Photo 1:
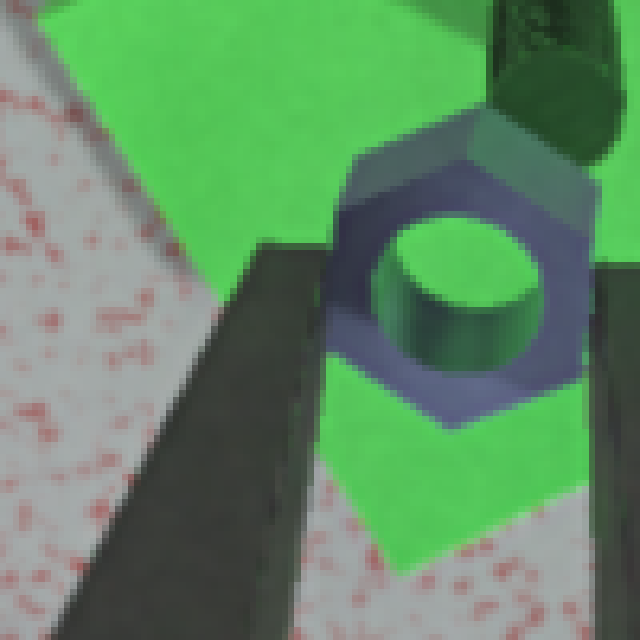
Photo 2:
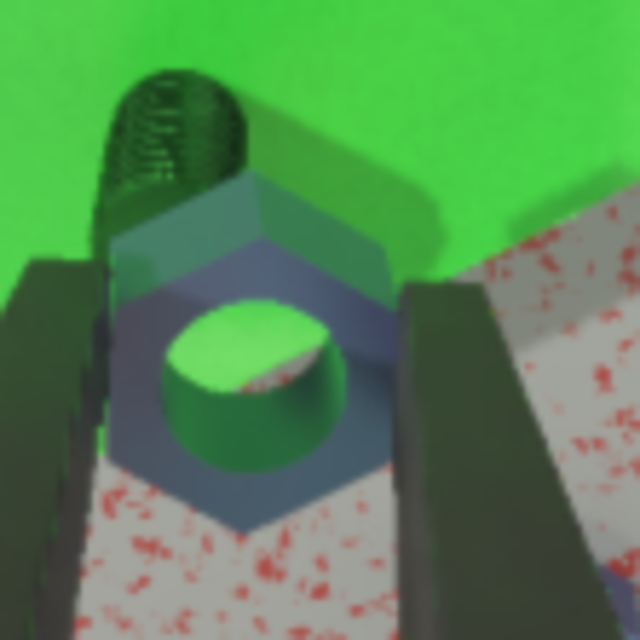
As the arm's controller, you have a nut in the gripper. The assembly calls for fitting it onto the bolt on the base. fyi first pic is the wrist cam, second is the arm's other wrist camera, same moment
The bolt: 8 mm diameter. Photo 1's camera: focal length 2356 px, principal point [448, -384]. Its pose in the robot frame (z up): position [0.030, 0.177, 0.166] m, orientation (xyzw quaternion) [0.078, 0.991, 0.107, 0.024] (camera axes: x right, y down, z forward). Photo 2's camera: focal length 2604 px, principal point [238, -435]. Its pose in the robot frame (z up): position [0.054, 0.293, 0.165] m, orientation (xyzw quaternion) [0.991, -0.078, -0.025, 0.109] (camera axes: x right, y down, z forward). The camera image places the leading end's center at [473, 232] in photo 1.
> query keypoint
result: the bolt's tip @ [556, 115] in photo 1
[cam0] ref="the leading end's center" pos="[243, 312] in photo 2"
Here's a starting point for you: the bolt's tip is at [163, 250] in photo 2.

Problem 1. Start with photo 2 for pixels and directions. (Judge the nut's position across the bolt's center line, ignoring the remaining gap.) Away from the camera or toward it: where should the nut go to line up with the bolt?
Away from it

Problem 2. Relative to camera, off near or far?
Near

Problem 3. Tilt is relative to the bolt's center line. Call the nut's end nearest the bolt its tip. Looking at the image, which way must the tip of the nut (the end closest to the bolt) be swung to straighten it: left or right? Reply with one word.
right

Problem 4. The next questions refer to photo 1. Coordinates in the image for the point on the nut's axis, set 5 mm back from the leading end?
[462, 279]

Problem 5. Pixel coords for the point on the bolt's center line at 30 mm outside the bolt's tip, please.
[565, 409]

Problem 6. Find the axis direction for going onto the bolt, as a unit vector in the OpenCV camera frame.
[0.03, -0.22, 0.98]

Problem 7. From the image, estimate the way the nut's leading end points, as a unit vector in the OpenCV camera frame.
[0.13, -0.21, 0.97]

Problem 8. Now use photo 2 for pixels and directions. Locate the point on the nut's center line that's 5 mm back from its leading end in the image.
[250, 367]

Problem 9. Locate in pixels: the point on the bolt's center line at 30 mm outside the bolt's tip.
[118, 609]

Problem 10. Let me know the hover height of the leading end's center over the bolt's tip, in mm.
10 mm

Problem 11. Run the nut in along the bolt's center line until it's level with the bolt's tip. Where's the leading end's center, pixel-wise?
[248, 214]

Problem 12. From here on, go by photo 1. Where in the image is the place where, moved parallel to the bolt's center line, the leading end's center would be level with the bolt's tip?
[477, 148]
